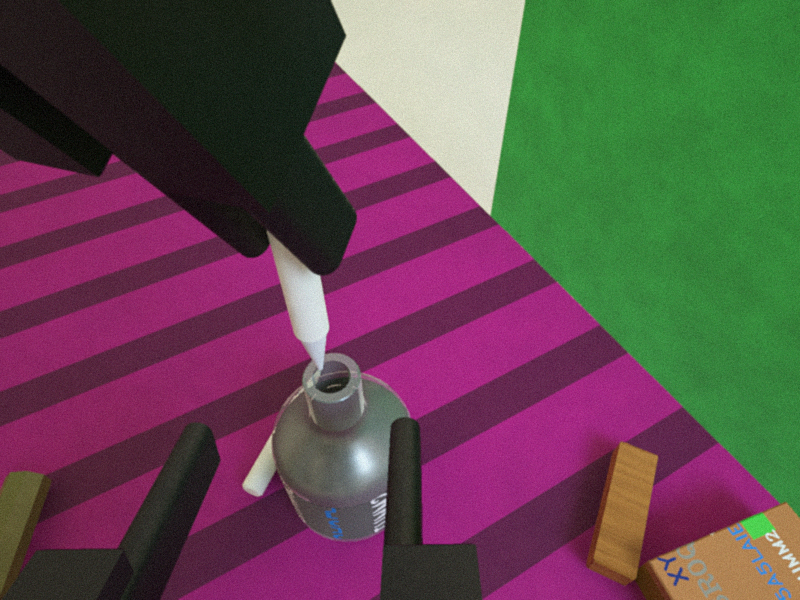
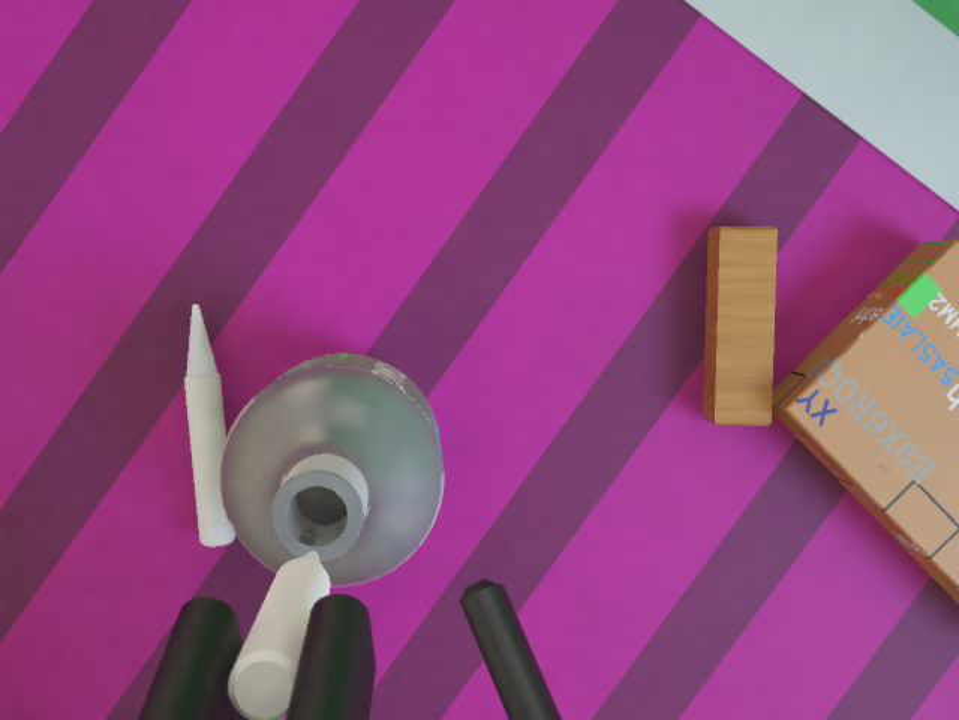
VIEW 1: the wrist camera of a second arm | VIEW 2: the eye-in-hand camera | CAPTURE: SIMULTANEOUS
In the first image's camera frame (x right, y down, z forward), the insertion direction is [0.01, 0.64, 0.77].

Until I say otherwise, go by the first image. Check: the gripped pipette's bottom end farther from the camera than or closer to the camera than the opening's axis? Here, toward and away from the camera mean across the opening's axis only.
closer
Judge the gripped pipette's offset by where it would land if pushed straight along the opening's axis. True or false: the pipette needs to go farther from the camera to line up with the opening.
True
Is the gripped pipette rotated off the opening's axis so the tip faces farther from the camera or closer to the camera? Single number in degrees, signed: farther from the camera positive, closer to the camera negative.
0.0
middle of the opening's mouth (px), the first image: [331, 376]
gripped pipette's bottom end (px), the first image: [320, 367]
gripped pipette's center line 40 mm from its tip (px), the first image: [300, 281]
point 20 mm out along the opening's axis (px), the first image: [324, 341]
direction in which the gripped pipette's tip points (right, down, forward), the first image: [0.01, 0.64, 0.77]
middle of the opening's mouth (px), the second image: [316, 516]
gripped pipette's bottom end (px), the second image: [313, 555]
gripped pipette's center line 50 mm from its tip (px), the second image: [281, 642]
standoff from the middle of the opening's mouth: 12.6 mm
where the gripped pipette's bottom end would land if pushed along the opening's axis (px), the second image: [318, 539]
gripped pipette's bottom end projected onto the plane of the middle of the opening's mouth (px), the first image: [324, 388]
